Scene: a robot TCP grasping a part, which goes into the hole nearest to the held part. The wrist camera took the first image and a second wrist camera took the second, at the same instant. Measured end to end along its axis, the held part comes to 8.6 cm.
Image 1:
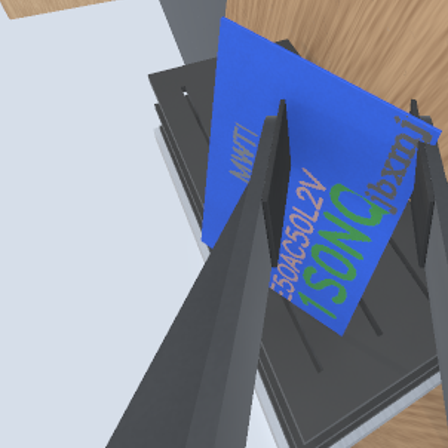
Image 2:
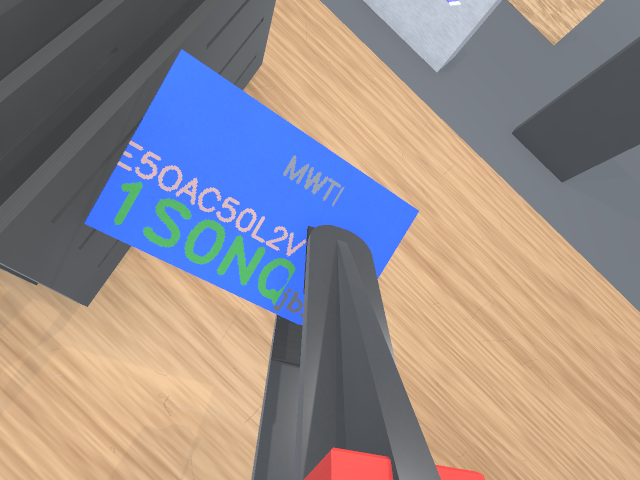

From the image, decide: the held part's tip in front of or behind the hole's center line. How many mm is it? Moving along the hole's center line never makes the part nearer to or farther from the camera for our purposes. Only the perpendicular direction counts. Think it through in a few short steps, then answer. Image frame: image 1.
Image 1: tip at (269, 285), hole at (280, 287)
Image 2: tip at (132, 137), hole at (122, 142)
Let g be the gap along the axis, d the offset away from image 1's camera, and s the offset to the right in image 1
s ≈ -3.5 mm
In image 1 it looks 0.6 mm out along the axis: 0.41 g + 0.91 d + 0.02 s = 0.6
In image 2 it looks 1.4 mm out along the axis: 0.91 g + 0.33 d + 0.26 s = 1.4
Solving: g = 2.7 mm, d = -0.5 mm
So: 0.5 mm in front
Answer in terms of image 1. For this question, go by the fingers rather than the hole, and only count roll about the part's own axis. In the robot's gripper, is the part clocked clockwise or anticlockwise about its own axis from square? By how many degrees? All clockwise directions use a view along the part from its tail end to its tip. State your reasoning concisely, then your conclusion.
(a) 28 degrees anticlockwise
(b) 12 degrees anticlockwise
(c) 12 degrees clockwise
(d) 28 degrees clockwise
Across its tip, its midline runs from (205, 242) to (338, 332)
Square in the fingers, that would run from (186, 275) to (348, 295)
So it's rolled about 28° clockwise
So: d
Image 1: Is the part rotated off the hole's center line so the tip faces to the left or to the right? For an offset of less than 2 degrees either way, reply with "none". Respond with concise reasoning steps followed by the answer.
Tip at (269, 285)
50 mm back along its center line: (295, 182)
If it were straight, that would be at (270, 195)
The difference has a component of 24.9 px to the right
At about 4.06 px/mm, that's 24.9 / 4.06 = 6.1 mm
Its tail end leans asin(6.1 / 50) = 7° that way, so its tip points to the left
So: Left
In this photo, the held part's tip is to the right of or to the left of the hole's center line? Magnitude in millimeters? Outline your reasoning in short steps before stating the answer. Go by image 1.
Tip at (269, 285), hole at (280, 287)
Gap along the axis ≈ 2.7 mm
Pushed straight in, it lands at (269, 289)
Its miss has a component of 11.1 px to the left
Scale that way ≈ 3.17 px/mm
Offset = 11.1 / 3.17 = 3.5 mm
So: 3.5 mm left
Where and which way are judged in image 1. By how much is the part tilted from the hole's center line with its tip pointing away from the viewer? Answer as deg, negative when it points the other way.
-5
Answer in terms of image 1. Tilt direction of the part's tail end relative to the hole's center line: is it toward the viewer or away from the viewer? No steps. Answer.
Away
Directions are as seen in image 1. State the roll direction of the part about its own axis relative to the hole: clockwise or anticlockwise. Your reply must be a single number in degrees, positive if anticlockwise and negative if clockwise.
+30
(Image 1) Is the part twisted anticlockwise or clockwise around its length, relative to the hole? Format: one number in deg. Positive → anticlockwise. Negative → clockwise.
+30
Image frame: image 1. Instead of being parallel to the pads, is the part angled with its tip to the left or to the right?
Left
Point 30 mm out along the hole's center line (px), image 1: (282, 240)
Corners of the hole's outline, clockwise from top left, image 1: (244, 221), (250, 219), (323, 368), (317, 372)
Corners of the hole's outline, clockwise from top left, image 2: (175, 80), (175, 84), (54, 223), (51, 219)
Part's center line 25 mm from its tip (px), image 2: (217, 185)
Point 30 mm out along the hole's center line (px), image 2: (222, 193)
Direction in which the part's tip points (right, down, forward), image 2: [-0.83, -0.48, -0.30]
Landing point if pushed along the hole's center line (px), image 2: (122, 132)
